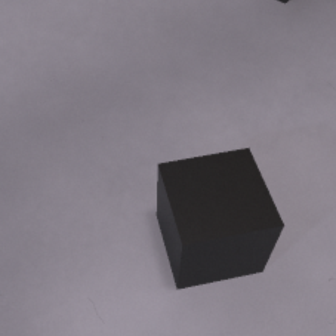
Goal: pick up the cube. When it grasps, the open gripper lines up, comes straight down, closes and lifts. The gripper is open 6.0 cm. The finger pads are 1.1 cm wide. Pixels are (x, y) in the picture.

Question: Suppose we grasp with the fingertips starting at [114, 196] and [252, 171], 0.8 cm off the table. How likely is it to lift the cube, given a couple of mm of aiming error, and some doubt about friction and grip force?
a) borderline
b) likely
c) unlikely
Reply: a
